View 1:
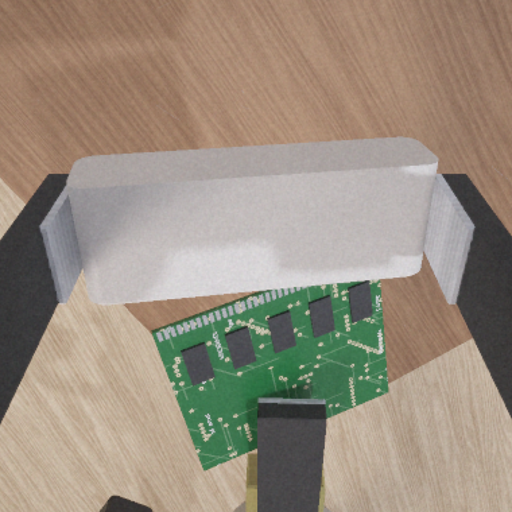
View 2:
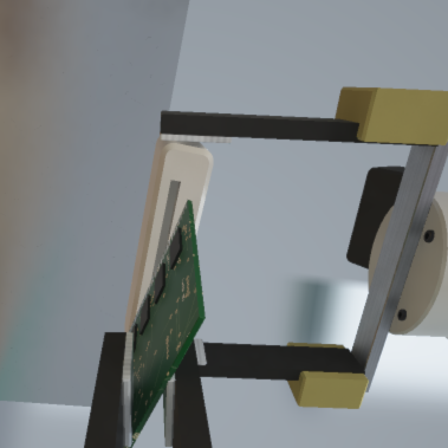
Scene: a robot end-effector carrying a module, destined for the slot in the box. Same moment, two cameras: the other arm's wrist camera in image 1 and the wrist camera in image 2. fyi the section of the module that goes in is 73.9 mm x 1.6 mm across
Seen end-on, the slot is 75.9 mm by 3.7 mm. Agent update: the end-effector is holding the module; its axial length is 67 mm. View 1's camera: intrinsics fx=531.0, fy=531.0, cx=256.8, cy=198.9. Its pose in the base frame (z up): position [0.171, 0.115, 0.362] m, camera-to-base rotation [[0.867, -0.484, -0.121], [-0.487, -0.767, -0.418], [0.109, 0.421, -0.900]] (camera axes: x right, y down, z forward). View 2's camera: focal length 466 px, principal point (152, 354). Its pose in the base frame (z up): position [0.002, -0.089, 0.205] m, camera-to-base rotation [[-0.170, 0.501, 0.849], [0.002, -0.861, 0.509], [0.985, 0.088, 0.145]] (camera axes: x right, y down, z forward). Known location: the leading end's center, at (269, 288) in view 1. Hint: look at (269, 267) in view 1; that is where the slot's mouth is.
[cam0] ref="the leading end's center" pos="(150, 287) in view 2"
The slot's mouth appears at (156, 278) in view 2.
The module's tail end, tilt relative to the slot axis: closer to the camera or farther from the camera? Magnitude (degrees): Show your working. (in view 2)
Leading end at (150, 287)
50 mm back along its center line: (147, 376)
If it were straight, that would be at (156, 353)
The difference has a component of 22.7 px farther from the camera
At about 2.85 px/mm, that's 22.7 / 2.85 = 8.0 mm
Its tail end leans asin(8.0 / 50) = 9° that way, so its leading end points closer to the camera
=> 9° farther

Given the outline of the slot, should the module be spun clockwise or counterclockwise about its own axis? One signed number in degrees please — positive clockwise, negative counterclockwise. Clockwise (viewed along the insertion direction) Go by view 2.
-10

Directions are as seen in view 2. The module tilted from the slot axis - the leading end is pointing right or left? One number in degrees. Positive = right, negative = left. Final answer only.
4

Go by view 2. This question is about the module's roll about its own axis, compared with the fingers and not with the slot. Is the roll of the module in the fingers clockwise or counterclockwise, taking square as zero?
Clockwise

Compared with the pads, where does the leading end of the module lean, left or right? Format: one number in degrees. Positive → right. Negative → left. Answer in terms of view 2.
1
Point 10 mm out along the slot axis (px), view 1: (269, 294)
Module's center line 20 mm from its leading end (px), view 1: (279, 336)
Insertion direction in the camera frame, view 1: [-0.01, -0.89, -0.46]
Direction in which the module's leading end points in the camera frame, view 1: [-0.17, -0.85, -0.50]
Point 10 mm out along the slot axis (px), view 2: (157, 287)
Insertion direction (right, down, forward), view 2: [-0.04, -0.51, 0.86]
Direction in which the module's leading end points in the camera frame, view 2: [0.02, -0.65, 0.76]
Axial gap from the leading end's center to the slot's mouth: 9.7 mm
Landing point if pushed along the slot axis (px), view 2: (149, 277)
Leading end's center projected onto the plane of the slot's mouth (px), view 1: (269, 262)
